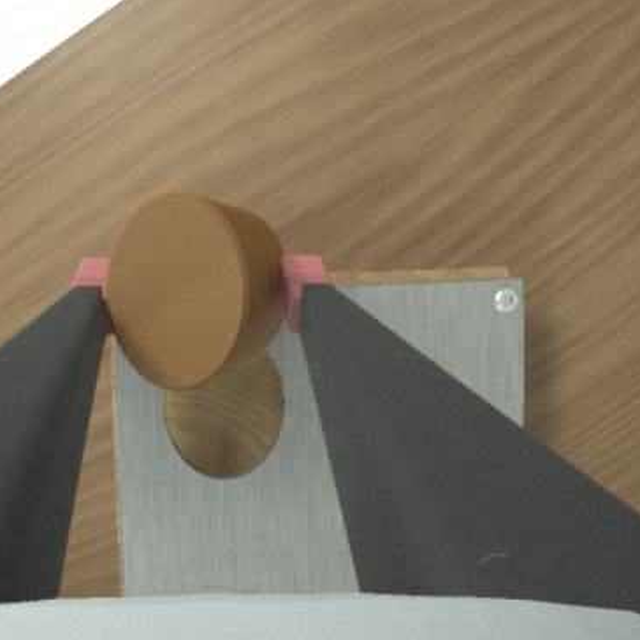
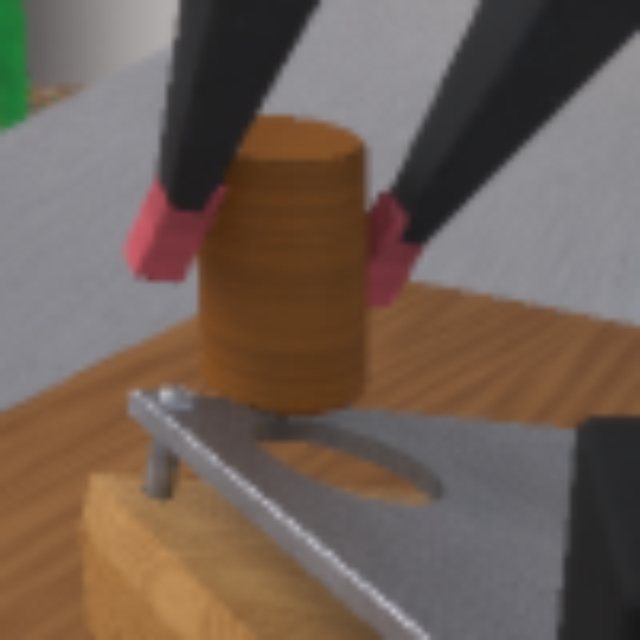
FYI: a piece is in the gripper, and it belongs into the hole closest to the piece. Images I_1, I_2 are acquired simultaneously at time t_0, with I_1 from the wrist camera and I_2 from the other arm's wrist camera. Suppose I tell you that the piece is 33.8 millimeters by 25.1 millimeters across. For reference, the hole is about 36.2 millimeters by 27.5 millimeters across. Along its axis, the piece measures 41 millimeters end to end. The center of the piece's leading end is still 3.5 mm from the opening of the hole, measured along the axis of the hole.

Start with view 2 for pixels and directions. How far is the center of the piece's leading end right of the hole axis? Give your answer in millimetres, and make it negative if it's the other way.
-12.7
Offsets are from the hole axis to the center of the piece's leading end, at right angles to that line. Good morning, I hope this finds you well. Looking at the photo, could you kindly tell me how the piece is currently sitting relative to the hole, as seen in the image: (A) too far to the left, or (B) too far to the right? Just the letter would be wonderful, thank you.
A
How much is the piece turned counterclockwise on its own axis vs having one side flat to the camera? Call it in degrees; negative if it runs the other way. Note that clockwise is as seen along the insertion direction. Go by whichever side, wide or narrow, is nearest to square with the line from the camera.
27
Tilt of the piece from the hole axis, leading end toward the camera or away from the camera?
away
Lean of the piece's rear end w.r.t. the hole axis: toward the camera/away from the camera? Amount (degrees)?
toward, 10°
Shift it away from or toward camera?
Toward
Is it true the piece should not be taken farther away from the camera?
Yes
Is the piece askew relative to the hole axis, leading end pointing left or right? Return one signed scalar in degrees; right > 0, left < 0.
14
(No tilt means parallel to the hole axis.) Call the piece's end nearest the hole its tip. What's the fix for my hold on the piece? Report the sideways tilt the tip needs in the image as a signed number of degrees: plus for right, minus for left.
-14°
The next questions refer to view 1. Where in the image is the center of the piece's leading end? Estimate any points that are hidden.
[234, 284]
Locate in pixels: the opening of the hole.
[224, 404]
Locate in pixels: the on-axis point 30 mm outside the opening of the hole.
[229, 434]
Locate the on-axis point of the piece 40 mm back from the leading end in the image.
[175, 291]
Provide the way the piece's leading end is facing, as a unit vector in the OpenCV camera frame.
[0.24, 0.13, 0.96]
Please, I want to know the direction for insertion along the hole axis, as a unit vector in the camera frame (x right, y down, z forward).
[-0.05, 0.15, 0.99]
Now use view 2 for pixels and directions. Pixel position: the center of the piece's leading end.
[283, 379]
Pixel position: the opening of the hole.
[346, 458]
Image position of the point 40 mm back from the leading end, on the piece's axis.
[278, 143]
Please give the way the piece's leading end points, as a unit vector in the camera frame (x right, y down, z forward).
[0.01, 0.86, 0.51]
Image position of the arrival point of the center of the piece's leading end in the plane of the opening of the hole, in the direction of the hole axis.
[278, 399]
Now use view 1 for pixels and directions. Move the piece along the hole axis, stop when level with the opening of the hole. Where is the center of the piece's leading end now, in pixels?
[233, 284]
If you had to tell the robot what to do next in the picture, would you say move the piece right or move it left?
I'd say move it left.
